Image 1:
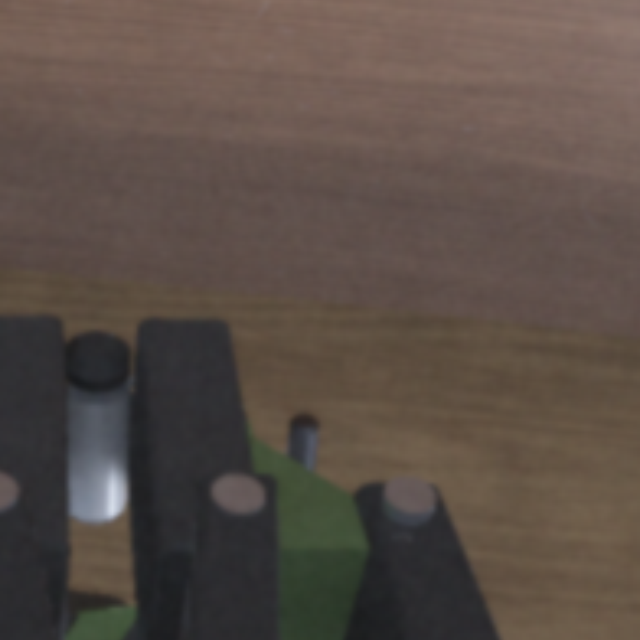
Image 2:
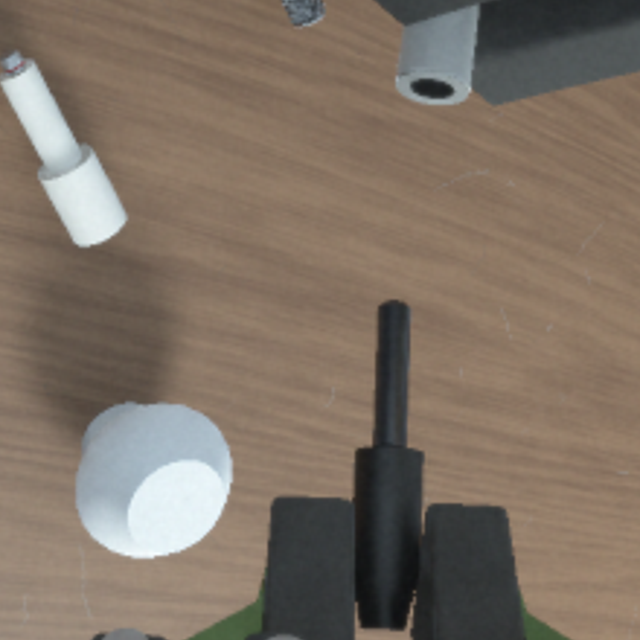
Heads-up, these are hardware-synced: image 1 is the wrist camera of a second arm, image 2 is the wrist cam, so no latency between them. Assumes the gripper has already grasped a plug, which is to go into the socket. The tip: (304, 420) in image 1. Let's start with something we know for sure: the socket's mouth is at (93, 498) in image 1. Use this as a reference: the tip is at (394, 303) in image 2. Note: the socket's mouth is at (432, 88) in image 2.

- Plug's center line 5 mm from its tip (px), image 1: (301, 448)
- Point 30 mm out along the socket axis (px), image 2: (392, 392)
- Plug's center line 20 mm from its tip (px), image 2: (388, 469)
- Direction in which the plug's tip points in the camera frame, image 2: [0.04, -1.00, 0.08]
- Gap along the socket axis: 11.5 mm
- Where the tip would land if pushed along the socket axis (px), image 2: (406, 213)
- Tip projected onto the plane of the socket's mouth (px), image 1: (316, 357)

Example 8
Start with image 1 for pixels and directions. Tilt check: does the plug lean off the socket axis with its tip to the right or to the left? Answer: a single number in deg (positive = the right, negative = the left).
-3

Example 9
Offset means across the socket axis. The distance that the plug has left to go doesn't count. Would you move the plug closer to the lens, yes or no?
Yes

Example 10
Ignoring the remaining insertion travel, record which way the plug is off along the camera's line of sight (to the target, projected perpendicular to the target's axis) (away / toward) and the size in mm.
Away, 25.7 mm
